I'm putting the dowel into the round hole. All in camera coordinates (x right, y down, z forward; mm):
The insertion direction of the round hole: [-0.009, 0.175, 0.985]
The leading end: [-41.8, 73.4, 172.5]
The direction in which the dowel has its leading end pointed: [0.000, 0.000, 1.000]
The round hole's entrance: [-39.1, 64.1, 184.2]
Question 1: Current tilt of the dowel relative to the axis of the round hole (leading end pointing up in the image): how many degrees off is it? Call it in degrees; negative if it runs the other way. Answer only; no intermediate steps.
10
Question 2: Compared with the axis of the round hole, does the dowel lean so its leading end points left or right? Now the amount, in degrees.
0°
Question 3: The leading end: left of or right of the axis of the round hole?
left
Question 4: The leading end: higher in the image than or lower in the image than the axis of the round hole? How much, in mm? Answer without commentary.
lower, 11.3 mm
